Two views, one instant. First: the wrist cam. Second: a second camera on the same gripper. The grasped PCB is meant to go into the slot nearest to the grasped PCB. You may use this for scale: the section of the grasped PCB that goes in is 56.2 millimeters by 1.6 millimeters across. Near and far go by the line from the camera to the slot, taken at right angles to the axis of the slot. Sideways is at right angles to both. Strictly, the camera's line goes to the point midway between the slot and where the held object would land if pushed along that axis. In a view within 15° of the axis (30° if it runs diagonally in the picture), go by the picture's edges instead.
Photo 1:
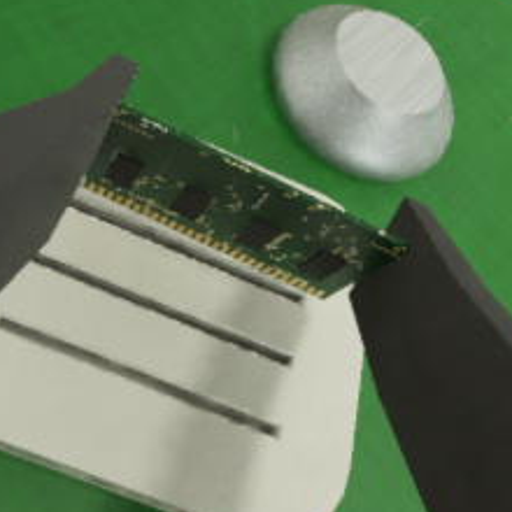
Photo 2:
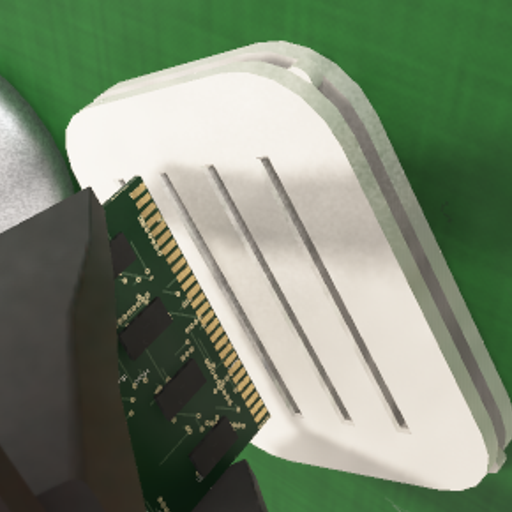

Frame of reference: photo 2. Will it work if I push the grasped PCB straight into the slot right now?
No. Swing the grasped PCB's tail end 2° away from the viewer, pivoting on its leading end. Turn it 2° anticlockwise, as seen from its tail end. Shift the grasped PCB 3.3 mm toward the bottom of the picture. Then slide it straight in.
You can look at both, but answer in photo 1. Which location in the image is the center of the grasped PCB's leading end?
[204, 240]
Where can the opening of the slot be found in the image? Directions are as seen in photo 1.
[183, 248]
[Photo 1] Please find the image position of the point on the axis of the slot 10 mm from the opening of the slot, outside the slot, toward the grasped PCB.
[198, 231]
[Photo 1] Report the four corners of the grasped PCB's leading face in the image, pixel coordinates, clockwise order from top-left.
[87, 181], [320, 291], [319, 299], [83, 187]
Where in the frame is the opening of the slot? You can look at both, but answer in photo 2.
[232, 301]
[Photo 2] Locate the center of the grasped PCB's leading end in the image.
[206, 302]
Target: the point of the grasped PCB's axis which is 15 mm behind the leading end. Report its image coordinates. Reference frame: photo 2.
[157, 353]
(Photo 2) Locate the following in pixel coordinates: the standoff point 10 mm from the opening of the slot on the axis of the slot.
[200, 334]
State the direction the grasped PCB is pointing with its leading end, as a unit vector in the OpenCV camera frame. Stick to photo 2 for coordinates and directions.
[0.63, -0.61, 0.48]
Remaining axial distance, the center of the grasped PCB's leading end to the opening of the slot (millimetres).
4.1 mm
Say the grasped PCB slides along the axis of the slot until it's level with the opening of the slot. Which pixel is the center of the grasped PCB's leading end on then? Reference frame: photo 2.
[220, 288]
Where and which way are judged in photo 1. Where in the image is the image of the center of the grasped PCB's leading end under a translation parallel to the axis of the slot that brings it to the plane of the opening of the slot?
[198, 247]
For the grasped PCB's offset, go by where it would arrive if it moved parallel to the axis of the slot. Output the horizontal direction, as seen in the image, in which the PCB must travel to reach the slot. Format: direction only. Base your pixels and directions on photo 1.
left
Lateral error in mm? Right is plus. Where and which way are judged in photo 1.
3.3 mm
